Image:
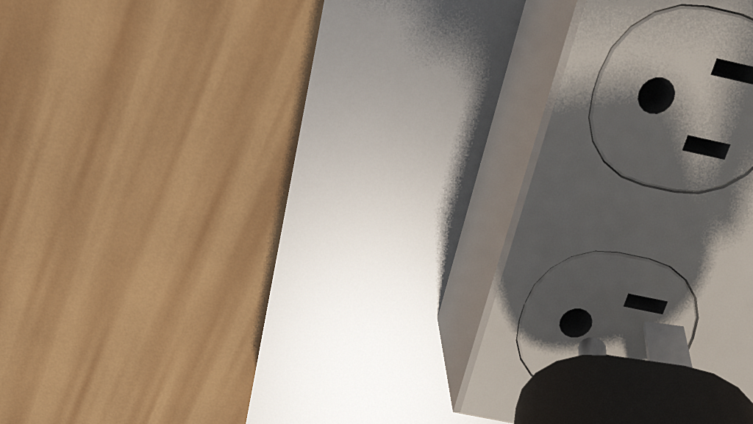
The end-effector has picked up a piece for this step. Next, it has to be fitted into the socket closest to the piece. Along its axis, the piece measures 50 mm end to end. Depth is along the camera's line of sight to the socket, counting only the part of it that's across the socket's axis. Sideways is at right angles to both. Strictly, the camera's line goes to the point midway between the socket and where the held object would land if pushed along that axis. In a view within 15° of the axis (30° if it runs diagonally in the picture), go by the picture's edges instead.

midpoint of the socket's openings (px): (606, 329)
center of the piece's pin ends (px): (626, 351)
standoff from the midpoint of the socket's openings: 3.7 mm
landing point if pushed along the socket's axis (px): (619, 340)

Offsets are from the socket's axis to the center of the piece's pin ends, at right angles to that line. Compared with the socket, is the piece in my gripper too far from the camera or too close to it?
It's too far from the camera.

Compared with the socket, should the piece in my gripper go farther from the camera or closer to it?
It should go closer to the camera.

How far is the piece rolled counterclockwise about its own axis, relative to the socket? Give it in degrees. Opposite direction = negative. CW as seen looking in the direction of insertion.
+12

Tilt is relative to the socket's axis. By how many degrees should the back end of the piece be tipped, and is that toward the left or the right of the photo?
16°, toward the right.
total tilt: 16°
